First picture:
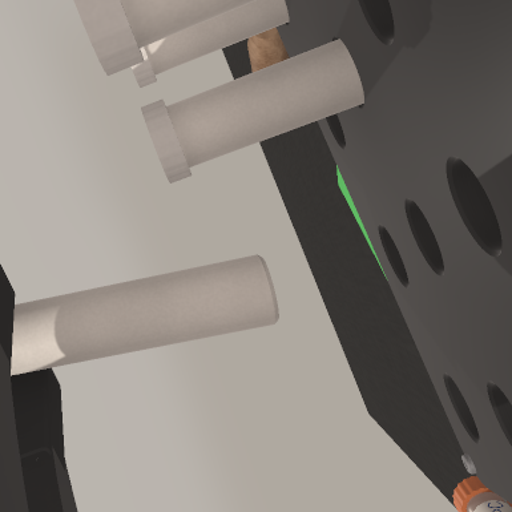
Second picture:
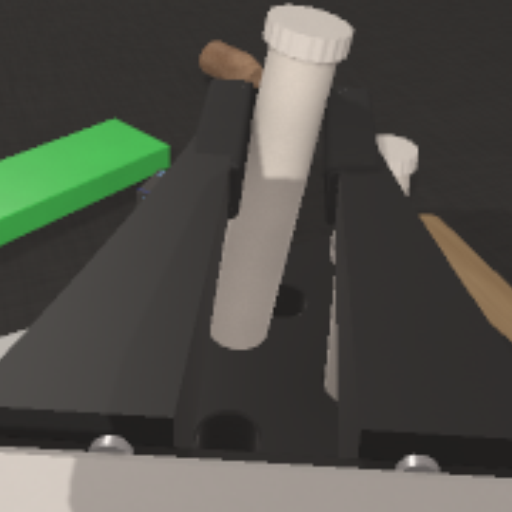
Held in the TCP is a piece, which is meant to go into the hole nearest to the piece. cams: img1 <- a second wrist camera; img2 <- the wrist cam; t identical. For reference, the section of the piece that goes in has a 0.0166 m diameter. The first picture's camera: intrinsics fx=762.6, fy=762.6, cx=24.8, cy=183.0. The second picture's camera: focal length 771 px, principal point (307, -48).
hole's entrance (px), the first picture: (423, 236)
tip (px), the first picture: (269, 288)
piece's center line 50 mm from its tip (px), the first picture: (62, 329)
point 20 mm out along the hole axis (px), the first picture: (335, 265)
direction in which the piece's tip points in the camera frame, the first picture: [0.96, -0.22, -0.14]
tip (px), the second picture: (235, 328)
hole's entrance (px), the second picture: (228, 436)
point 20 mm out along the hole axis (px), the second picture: (231, 375)
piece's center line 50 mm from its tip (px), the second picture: (276, 162)
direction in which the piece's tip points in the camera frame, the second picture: [-0.22, 0.94, 0.25]
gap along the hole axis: 36 mm
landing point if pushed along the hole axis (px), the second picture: (228, 439)
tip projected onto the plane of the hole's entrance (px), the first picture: (425, 237)
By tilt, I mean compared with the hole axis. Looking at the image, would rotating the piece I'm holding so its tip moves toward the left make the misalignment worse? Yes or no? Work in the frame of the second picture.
Yes
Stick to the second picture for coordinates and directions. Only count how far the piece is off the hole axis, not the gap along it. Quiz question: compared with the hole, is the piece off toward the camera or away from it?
Toward it
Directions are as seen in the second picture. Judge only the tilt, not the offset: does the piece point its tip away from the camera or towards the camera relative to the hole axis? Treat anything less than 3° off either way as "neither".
neither
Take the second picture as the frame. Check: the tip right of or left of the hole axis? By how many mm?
0 mm
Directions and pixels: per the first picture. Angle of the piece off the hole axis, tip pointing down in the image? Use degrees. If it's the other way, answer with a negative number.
7
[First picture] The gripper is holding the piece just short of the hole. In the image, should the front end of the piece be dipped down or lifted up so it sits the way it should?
up
